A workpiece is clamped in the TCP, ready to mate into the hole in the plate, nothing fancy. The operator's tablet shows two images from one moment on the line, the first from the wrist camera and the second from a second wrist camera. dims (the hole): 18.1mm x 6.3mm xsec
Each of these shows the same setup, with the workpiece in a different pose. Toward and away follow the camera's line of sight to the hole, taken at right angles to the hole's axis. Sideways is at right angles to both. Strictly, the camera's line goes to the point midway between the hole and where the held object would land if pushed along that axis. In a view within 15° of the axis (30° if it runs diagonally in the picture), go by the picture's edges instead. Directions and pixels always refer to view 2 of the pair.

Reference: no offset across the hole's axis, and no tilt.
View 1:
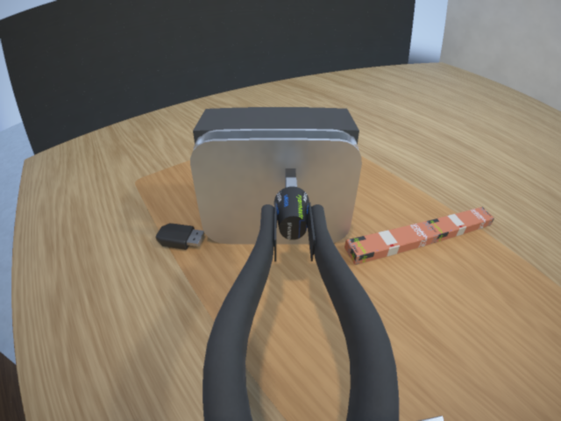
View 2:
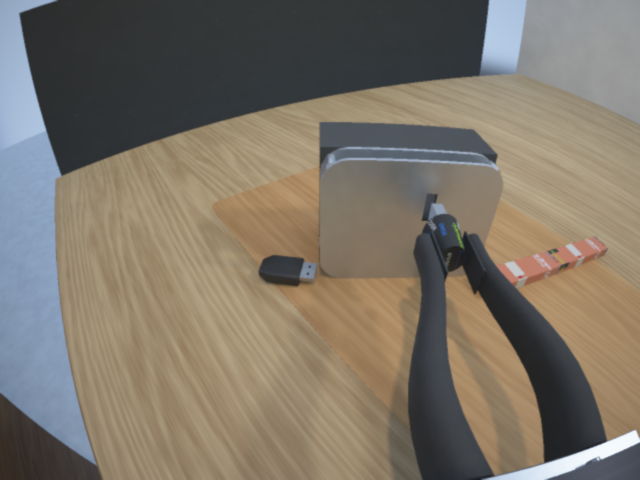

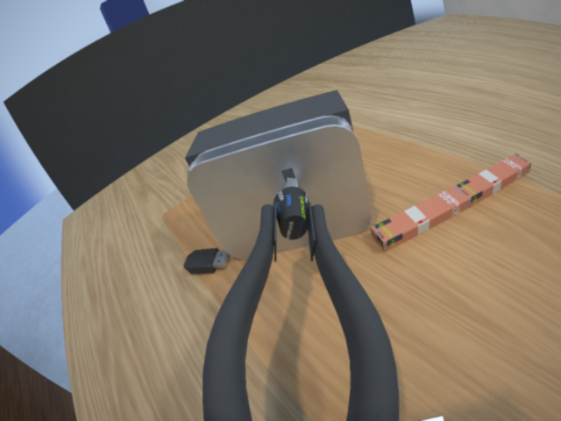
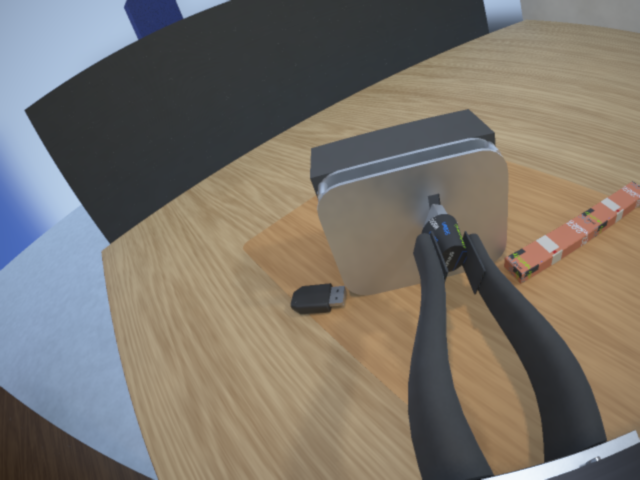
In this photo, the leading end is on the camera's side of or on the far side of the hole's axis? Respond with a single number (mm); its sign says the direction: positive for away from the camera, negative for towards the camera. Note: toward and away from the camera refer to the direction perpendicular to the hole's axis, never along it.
4.1

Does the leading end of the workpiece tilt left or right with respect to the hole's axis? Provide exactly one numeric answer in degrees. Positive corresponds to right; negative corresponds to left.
-3

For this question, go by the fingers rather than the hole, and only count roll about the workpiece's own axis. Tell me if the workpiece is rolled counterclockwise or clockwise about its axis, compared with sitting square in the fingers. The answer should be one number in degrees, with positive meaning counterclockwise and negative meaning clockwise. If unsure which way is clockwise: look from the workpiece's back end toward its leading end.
-9

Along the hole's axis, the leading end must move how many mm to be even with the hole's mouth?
0.5 mm

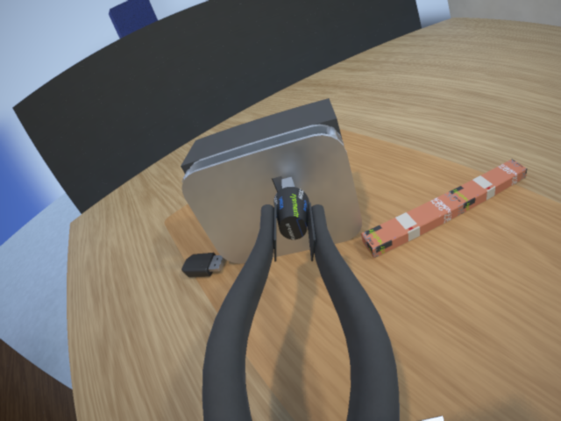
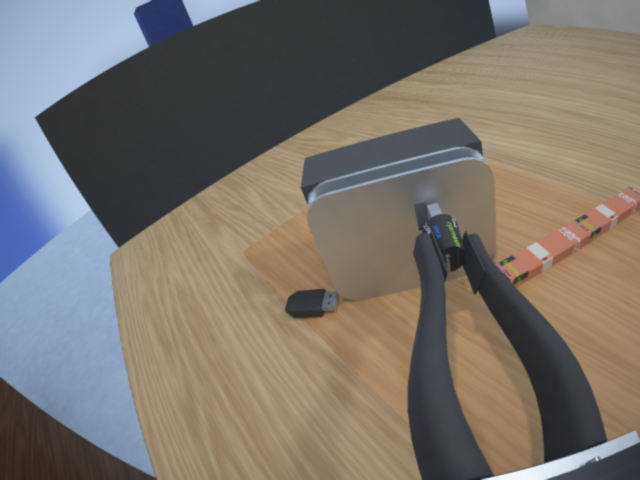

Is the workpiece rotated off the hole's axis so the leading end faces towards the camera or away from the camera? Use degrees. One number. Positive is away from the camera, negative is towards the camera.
-1

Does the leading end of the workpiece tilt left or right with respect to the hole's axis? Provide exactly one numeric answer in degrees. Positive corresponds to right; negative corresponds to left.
-1

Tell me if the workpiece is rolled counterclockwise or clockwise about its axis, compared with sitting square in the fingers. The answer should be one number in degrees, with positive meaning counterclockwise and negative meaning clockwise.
17

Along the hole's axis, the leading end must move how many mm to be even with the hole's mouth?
2.6 mm

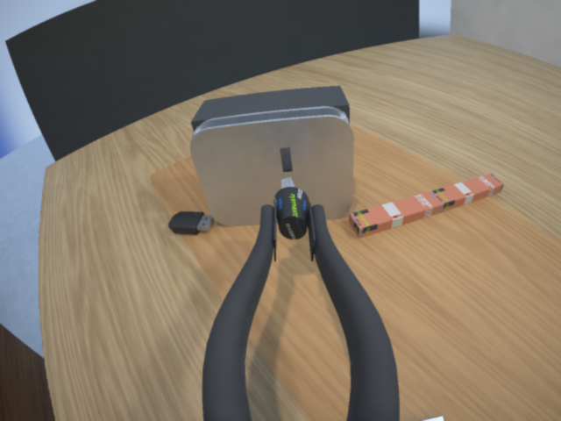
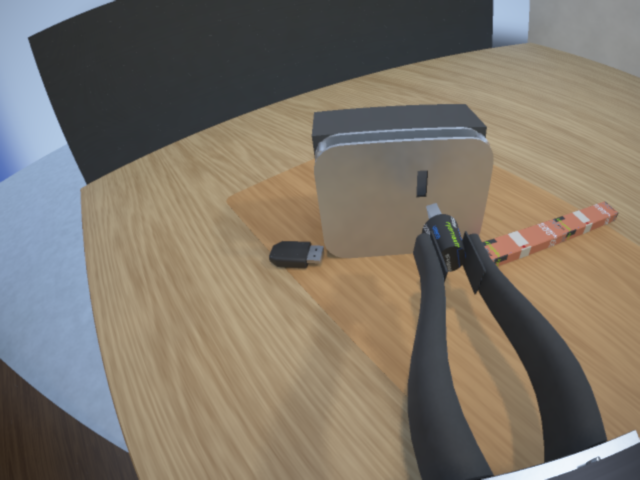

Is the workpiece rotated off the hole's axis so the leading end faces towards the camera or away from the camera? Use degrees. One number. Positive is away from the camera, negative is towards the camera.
1

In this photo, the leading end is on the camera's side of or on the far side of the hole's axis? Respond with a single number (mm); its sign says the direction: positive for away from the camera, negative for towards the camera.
7.0

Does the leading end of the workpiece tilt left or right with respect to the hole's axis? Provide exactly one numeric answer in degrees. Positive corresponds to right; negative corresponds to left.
-2

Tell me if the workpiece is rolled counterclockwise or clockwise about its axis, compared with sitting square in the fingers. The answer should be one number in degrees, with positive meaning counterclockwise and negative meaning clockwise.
21

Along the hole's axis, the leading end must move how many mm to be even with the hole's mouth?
22.3 mm

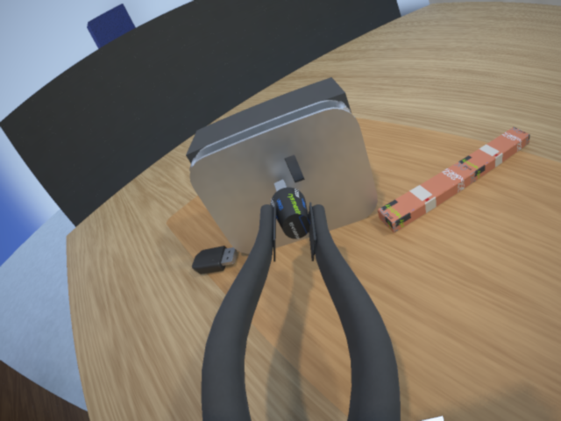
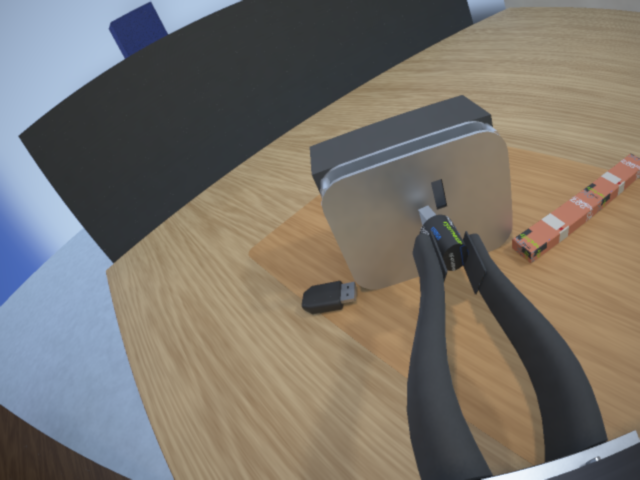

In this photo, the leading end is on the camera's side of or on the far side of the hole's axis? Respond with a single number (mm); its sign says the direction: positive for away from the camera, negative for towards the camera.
7.3

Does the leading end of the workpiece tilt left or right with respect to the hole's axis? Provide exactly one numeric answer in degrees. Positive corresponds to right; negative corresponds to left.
-8

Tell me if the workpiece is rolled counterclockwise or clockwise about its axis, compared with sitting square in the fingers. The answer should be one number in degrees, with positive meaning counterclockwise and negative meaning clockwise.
22

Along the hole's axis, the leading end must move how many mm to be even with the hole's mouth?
3.7 mm
